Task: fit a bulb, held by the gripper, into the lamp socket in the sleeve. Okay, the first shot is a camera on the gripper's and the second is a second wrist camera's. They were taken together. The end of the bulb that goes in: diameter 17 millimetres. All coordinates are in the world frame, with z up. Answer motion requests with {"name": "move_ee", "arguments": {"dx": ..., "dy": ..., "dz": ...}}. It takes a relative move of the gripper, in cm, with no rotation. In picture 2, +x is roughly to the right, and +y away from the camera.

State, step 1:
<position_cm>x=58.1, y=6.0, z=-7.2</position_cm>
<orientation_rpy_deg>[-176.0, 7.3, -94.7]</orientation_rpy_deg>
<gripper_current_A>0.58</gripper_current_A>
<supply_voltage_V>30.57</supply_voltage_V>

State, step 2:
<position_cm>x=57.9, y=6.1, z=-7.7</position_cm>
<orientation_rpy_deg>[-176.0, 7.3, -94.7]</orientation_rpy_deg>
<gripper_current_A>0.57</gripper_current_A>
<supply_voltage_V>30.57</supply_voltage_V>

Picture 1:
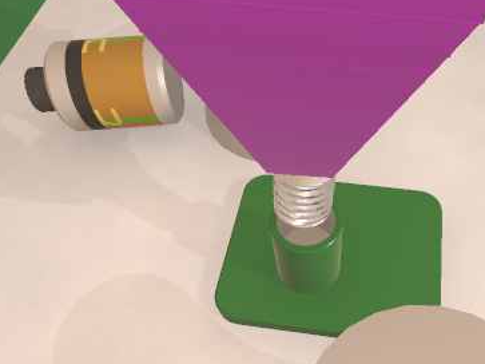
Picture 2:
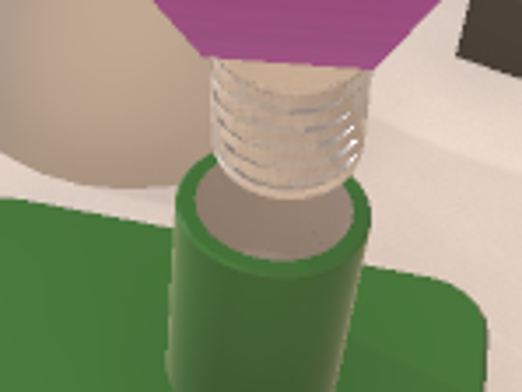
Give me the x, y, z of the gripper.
x=57.9, y=6.1, z=-7.7

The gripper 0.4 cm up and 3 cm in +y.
{"name": "move_ee", "arguments": {"dx": 0.0, "dy": 3.0, "dz": 0.4}}

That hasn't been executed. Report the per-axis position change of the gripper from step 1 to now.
x=-0.2, y=0.1, z=-0.5

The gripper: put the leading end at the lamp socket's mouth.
{"name": "move_ee", "arguments": {"dx": -0.1, "dy": -0.1, "dz": -0.8}}
